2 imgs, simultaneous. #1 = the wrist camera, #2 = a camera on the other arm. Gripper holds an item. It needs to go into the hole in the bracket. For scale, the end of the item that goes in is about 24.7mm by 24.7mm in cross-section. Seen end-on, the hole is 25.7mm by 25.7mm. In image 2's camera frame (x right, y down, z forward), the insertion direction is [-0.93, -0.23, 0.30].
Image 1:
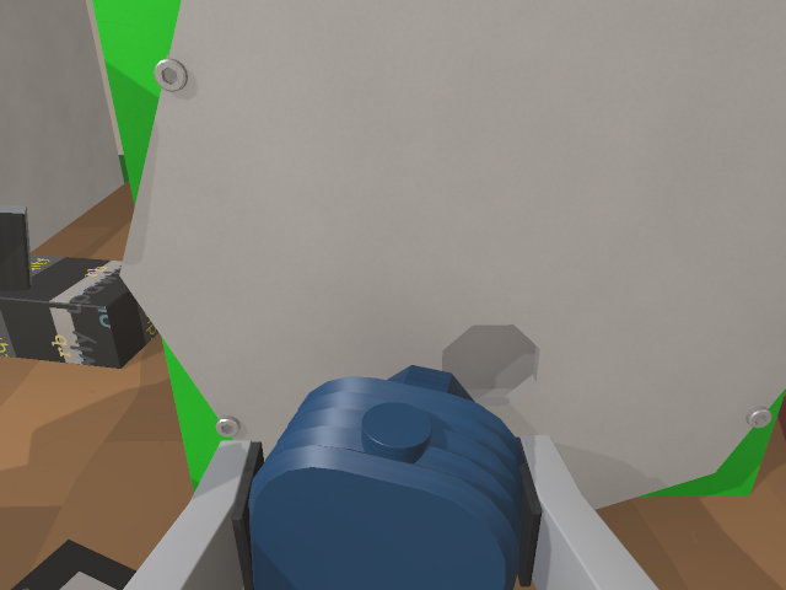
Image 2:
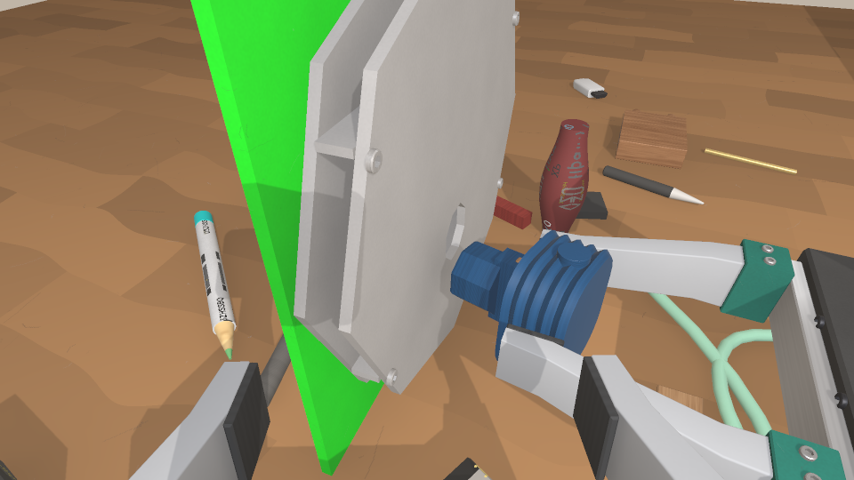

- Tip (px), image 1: (426, 407)
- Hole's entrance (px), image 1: (490, 367)
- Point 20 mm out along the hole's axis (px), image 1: (503, 413)
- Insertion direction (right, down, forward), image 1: [-0.02, -0.45, 0.89]
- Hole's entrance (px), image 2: (455, 231)
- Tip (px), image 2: (466, 269)
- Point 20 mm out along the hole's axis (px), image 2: (497, 241)
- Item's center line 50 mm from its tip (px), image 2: (575, 317)
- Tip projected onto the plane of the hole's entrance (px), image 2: (441, 262)
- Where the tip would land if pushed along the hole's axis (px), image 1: (423, 382)
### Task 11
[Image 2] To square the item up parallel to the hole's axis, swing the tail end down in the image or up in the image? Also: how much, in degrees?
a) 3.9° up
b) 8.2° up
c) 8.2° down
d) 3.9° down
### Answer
b
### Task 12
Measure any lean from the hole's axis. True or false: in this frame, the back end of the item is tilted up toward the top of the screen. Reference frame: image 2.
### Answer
False
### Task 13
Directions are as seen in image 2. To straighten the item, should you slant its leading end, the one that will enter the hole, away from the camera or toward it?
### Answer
toward
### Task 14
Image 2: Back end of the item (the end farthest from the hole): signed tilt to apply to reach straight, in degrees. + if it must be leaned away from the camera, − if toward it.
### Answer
12.2°
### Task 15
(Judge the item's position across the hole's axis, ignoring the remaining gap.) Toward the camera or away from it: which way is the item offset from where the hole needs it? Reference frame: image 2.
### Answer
Toward
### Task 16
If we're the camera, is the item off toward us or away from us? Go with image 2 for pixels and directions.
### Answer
toward us
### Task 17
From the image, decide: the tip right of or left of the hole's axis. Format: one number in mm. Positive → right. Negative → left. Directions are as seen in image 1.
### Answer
-18.2
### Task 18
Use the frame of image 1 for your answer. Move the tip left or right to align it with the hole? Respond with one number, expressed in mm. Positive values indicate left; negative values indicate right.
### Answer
-18.2
